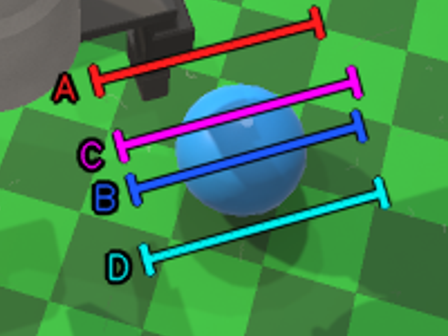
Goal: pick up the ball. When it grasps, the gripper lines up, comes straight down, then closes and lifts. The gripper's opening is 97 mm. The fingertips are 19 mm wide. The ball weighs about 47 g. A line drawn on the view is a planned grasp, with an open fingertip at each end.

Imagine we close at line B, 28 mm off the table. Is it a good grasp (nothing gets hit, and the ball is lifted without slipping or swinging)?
Yes
